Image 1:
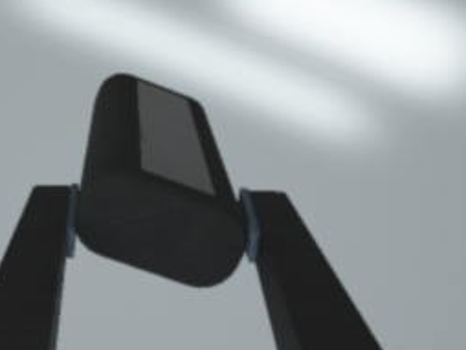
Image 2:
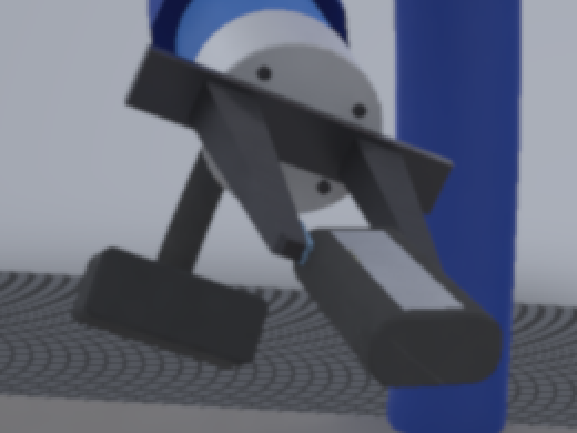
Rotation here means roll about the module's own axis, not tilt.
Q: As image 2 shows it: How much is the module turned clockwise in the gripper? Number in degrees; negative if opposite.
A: -19
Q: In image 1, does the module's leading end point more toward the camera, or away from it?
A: away
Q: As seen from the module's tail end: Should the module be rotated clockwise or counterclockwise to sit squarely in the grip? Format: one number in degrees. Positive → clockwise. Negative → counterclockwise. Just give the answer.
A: -19
